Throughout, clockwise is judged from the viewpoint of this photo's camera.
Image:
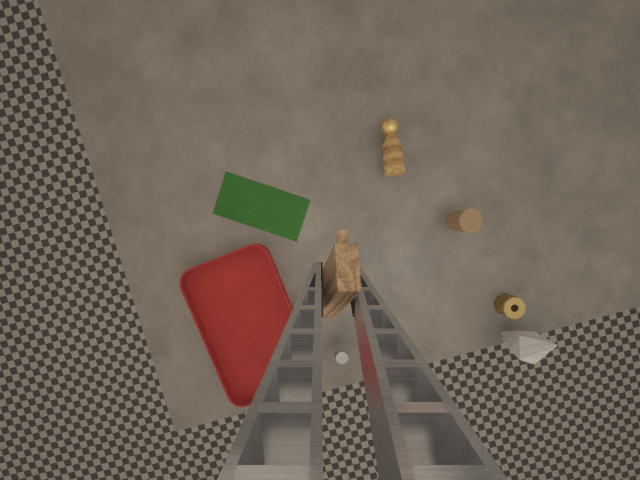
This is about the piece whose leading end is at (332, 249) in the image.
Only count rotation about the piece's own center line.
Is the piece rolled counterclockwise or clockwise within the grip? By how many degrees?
clockwise, 9 deg
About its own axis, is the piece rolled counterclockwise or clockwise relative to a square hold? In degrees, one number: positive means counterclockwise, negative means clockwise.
-9
